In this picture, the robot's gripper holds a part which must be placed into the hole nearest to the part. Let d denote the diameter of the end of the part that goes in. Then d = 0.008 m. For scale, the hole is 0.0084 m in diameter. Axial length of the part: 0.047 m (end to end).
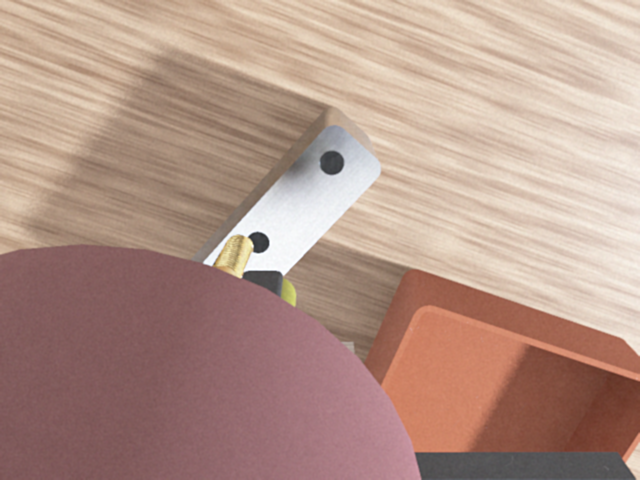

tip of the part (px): [239, 246]
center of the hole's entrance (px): [258, 242]
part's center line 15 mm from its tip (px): [228, 267]
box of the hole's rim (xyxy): [245, 231, 270, 253]
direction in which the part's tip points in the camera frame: [0.06, -0.35, 0.94]
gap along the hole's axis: 35 mm
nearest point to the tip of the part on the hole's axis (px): [245, 284]
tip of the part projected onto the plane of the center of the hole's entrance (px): [253, 210]
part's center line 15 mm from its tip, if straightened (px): [231, 267]

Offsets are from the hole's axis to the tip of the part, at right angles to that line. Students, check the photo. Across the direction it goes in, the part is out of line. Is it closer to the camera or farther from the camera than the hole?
Closer

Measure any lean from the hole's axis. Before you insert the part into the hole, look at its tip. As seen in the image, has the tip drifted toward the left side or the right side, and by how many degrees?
The right side, 3 degrees

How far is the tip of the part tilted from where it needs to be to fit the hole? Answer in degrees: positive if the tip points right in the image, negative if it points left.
+3°
